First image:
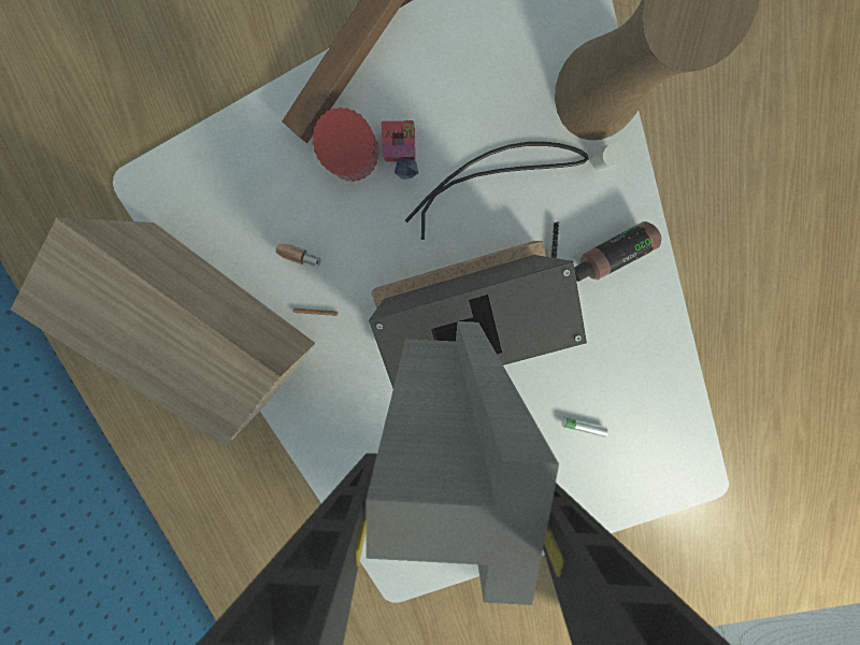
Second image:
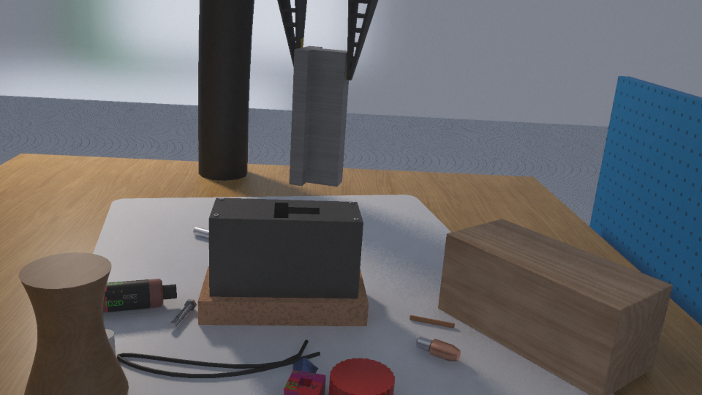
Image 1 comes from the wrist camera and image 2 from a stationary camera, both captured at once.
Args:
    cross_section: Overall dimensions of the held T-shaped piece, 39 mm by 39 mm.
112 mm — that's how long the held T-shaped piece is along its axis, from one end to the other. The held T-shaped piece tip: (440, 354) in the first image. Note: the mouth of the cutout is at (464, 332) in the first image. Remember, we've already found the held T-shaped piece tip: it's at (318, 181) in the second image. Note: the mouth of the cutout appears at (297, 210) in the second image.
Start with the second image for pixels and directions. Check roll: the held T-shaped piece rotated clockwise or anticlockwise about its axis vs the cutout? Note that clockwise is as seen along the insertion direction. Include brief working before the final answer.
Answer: Across its tip, its midline runs from (296, 178) to (339, 184)
Matched to the cutout, that would run from (295, 180) to (340, 182)
So it's rolled about 19° clockwise
=> Clockwise
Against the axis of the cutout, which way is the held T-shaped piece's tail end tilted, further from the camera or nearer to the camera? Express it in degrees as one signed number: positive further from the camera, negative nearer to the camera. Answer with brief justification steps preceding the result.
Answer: If it were straight, the held T-shaped piece would be seen about 73° from end-on
It's seen about 73° from end-on
Its tail end leans 73 - 73 = 0°
=> 0
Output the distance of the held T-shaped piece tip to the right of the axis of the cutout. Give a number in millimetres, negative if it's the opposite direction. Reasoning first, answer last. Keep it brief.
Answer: Tip at (318, 181), cutout at (297, 210)
Gap along the axis ≈ 27.7 mm
Pushed straight in, it lands at (316, 211)
Its miss has a component of 19.5 px to the right
Scale that way ≈ 1.14 px/mm
Offset = 19.5 / 1.14 = 17.1 mm
=> 17.1
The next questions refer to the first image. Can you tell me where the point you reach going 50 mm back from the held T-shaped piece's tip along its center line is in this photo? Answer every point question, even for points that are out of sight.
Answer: (443, 397)
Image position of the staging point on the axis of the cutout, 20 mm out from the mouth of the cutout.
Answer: (468, 342)
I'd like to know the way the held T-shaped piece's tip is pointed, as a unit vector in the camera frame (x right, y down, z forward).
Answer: [0.02, -0.27, 0.96]
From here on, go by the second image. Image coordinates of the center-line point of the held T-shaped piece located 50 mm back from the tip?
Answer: (321, 124)
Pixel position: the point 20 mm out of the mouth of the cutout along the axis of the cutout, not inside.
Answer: (297, 188)
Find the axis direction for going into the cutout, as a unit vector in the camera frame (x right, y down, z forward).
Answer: [-0.06, 0.95, 0.31]
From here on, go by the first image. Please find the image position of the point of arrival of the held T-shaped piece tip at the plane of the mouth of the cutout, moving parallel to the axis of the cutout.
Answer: (438, 339)
